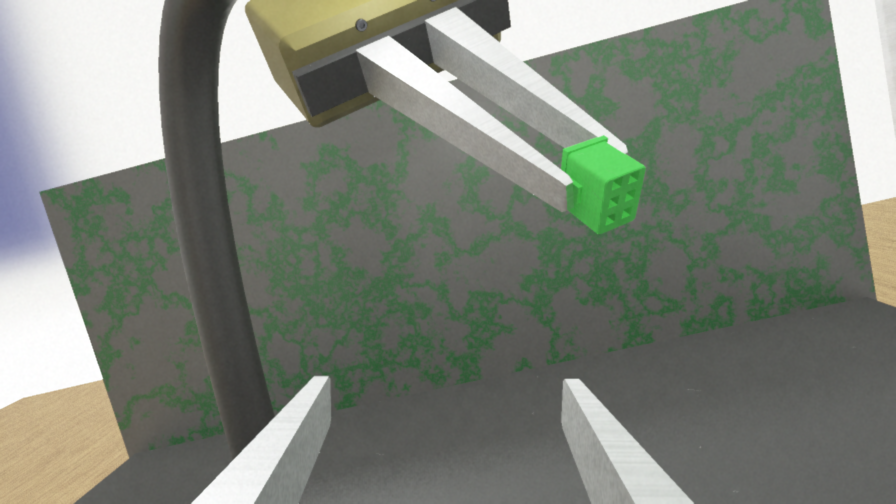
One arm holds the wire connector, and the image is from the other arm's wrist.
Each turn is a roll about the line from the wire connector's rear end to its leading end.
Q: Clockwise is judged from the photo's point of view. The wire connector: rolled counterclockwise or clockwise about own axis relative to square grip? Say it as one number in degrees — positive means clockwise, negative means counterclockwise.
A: 9.8
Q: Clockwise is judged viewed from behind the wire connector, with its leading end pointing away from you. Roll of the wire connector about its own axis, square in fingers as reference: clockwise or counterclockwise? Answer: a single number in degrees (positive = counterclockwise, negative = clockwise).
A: 9.8
